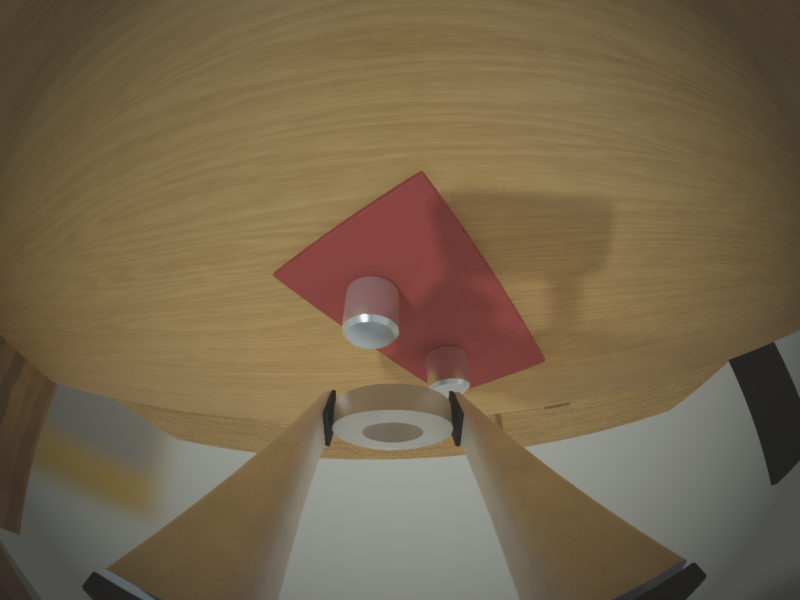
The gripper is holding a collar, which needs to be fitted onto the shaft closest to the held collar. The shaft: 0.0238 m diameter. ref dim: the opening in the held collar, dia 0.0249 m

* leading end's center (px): (392, 410)
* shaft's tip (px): (370, 336)
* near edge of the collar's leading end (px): (395, 382)
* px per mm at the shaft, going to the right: 2.4
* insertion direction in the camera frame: [-0.01, -0.75, 0.66]
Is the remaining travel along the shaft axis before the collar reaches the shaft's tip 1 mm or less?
no
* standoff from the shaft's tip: 24.6 mm
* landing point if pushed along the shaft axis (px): (392, 360)
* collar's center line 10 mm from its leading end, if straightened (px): (392, 432)
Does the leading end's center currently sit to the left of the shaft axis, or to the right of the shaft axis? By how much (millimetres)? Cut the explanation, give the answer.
10.0 mm right
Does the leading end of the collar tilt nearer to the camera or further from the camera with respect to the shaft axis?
further
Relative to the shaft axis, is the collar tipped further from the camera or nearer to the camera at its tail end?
nearer
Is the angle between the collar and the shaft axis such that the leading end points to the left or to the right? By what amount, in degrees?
0.3 degrees right
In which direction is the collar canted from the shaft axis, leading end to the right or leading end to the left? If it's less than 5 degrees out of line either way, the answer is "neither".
neither
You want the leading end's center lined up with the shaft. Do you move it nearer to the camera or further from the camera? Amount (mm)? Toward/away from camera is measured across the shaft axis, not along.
19.5 mm nearer
